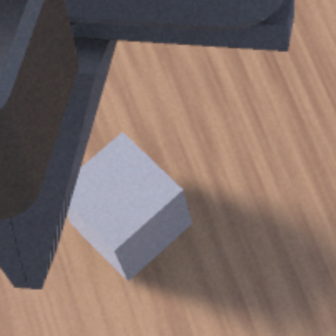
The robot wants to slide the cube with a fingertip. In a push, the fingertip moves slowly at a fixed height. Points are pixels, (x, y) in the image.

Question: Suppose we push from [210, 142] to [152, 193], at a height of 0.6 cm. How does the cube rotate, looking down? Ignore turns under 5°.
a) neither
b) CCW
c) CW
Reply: a
